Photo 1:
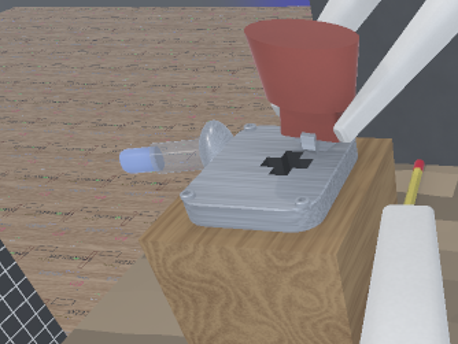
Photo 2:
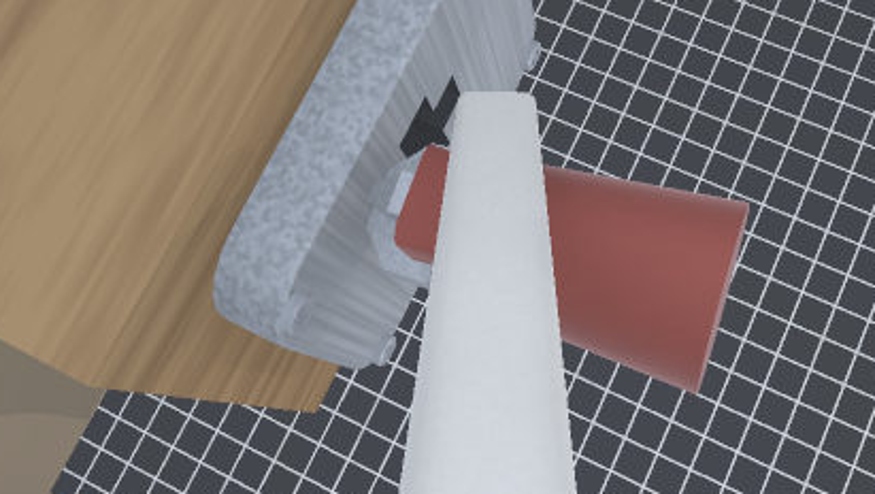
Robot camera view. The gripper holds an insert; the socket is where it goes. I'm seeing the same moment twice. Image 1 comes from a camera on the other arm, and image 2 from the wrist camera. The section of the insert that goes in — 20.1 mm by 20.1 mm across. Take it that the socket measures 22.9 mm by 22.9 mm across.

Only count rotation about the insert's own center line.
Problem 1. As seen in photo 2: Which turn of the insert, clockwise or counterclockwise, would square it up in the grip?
Clockwise
